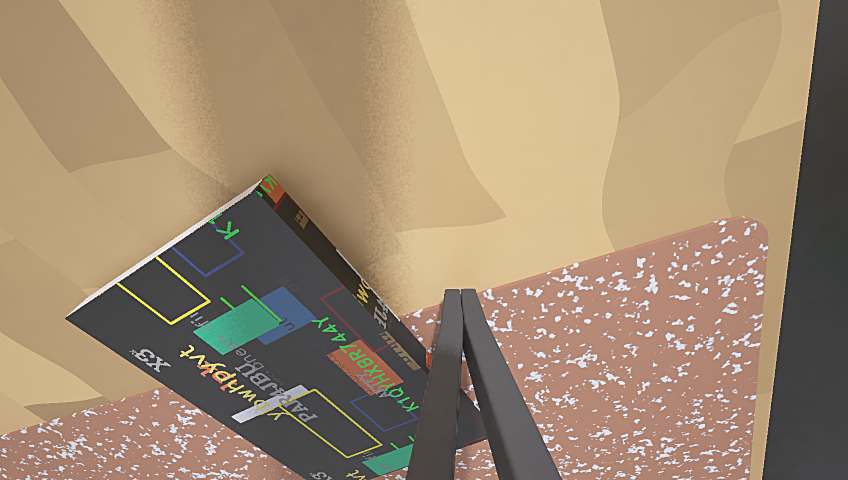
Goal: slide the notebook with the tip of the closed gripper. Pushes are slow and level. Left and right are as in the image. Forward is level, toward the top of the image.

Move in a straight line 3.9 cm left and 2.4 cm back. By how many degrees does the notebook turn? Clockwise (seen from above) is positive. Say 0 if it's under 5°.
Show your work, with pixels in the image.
The push goes from (459, 304) to (357, 350).
In the image, it goes mostly left.
The center of mass is at (305, 373).
The push's line passes through the center of mass.
Pushing left, through the center of mass, slides it with almost no turn.
Answer: 0
